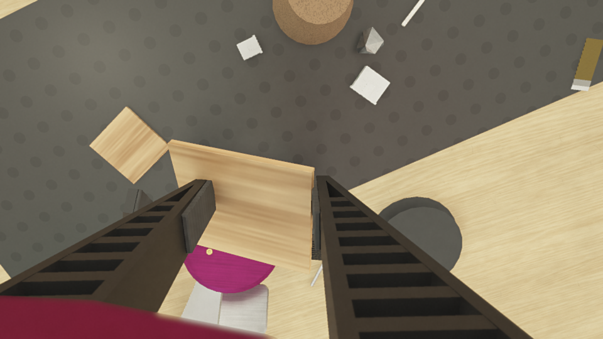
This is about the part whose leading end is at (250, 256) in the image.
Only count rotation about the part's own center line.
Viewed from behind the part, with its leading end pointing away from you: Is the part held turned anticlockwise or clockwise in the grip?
clockwise
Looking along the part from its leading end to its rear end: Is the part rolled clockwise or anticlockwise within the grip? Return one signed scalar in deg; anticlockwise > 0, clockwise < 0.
+18.3
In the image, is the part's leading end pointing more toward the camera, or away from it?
away
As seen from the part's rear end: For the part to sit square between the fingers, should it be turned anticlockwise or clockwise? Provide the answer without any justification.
anticlockwise
